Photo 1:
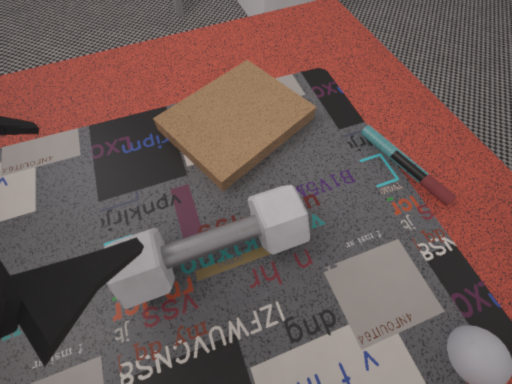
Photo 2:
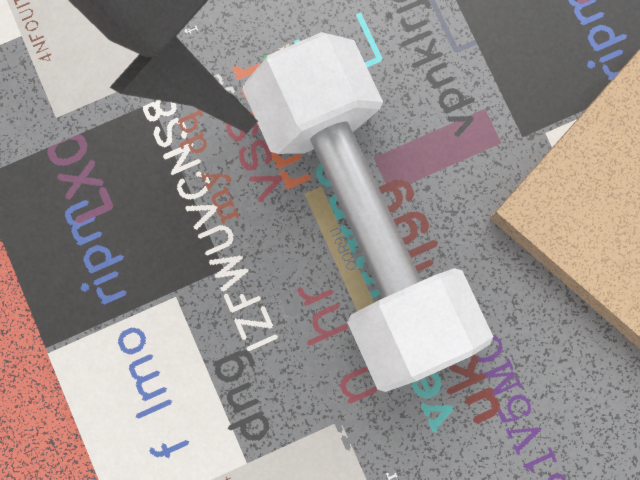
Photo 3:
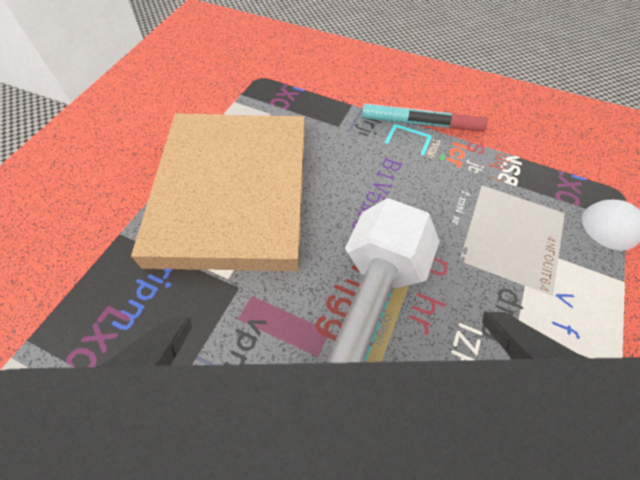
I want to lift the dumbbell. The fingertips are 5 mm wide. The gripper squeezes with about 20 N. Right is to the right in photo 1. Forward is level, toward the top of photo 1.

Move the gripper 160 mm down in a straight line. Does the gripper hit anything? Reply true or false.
true
